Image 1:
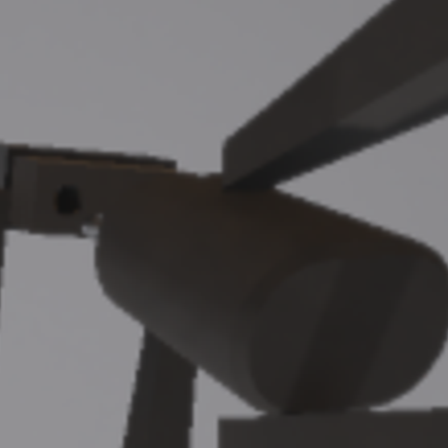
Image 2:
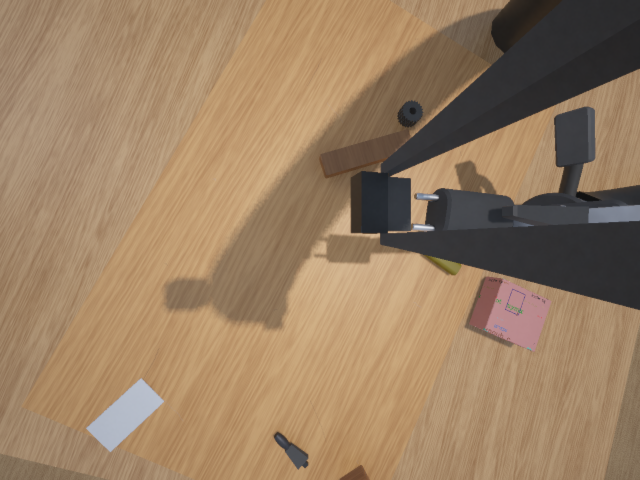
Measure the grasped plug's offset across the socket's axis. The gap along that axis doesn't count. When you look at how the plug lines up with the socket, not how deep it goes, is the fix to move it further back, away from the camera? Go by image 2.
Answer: Yes
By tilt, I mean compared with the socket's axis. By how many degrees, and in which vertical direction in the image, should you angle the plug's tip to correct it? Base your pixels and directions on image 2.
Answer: 3.1° down
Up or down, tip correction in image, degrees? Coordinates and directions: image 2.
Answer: Down 3.1°
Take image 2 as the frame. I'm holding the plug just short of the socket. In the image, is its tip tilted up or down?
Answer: Up
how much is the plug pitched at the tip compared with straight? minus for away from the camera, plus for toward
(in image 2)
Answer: -5.6°
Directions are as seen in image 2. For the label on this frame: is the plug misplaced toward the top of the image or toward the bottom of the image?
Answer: Bottom
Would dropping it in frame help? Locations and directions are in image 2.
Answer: No
